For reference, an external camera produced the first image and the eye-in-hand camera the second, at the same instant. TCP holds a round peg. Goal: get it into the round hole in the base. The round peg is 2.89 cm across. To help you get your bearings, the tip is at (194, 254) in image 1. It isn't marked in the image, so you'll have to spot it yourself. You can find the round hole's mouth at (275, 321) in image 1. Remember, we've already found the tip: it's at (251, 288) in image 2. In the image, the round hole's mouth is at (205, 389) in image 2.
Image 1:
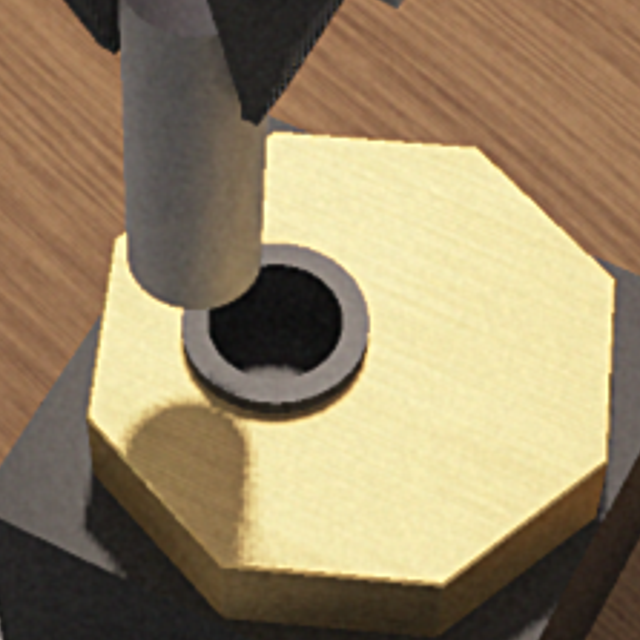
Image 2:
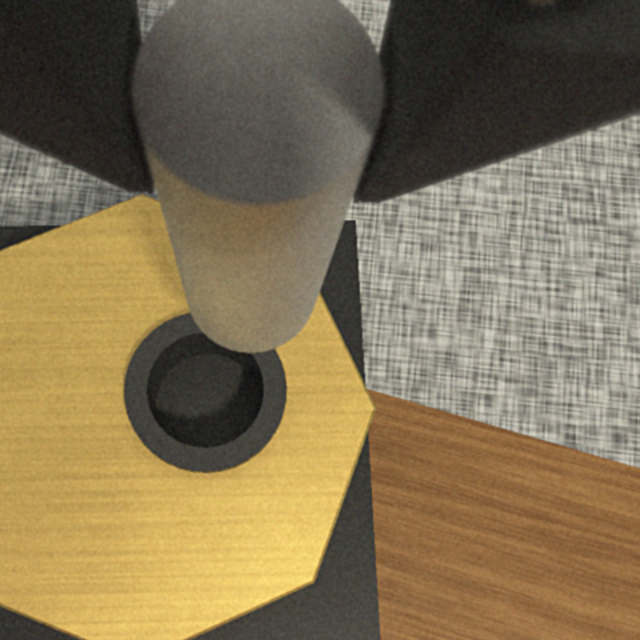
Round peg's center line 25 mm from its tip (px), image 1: (194, 181)
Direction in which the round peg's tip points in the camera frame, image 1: [-0.02, 0.49, 0.87]
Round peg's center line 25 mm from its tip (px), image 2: (252, 253)
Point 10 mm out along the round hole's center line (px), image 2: (203, 381)
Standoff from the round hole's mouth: 38.4 mm
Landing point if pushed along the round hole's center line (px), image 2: (248, 334)
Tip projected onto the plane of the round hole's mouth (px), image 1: (198, 349)
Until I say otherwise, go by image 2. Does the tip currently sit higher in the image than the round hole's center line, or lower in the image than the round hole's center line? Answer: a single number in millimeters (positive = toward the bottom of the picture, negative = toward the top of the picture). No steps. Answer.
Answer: -14.9
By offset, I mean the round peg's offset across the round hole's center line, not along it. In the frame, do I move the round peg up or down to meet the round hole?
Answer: down
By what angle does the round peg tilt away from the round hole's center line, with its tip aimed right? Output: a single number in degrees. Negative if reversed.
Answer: 0
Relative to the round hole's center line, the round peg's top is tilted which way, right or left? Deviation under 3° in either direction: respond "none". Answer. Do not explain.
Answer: none
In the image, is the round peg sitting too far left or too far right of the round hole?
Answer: Right
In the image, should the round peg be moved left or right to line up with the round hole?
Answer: Left
